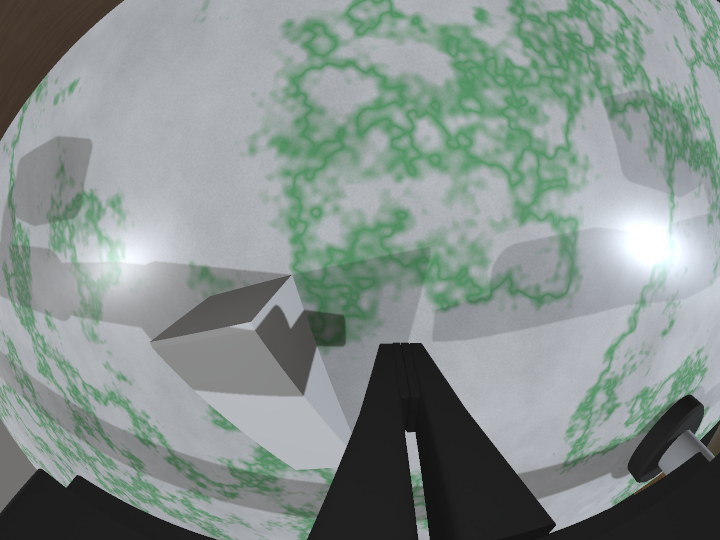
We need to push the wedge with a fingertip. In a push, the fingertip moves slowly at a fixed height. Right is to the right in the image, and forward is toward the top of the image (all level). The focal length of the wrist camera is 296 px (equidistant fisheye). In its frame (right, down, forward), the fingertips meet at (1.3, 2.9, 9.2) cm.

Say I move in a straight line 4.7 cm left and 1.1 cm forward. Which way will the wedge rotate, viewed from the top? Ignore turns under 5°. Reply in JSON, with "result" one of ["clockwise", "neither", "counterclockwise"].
{"result": "counterclockwise"}
